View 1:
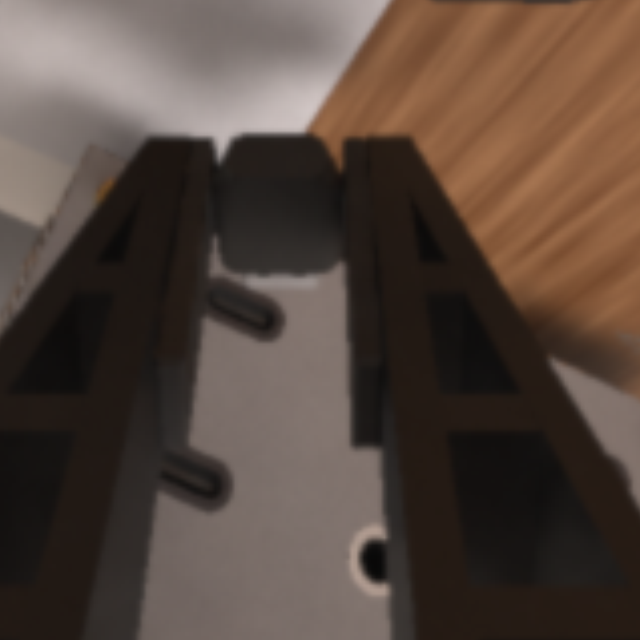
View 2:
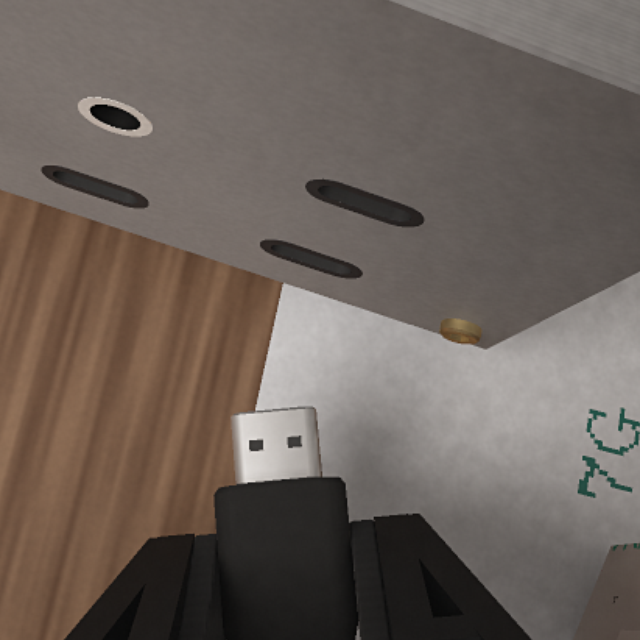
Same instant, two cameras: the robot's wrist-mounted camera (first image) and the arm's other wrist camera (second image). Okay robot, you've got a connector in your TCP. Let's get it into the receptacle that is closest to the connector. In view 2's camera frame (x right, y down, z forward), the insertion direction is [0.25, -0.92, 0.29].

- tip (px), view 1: [281, 278]
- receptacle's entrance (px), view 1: [241, 308]
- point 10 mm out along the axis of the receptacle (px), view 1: [267, 281]
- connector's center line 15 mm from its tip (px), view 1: [278, 212]
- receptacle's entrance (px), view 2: [311, 259]
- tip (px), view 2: [273, 410]
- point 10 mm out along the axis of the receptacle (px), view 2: [286, 351]
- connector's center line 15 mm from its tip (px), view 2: [286, 569]
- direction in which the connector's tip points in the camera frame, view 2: [-0.09, -0.97, 0.23]
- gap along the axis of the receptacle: 17 mm
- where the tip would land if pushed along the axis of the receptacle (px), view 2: [315, 254]
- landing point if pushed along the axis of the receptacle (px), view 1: [237, 323]
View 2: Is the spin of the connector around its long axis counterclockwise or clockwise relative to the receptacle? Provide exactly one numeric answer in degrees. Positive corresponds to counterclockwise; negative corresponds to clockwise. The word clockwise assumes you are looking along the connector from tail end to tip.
17
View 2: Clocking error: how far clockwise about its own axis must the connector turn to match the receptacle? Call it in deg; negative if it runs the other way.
17
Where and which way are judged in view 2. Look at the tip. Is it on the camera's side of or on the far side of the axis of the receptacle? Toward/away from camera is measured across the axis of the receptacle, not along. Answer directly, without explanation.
camera's side
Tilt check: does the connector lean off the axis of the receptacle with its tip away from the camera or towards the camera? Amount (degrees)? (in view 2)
3° towards
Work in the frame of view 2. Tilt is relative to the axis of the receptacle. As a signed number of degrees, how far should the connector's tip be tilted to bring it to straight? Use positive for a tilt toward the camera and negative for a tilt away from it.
-3°
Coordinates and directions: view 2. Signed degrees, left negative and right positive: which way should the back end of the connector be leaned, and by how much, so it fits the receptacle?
-20°
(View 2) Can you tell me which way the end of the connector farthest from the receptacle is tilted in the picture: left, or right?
Right
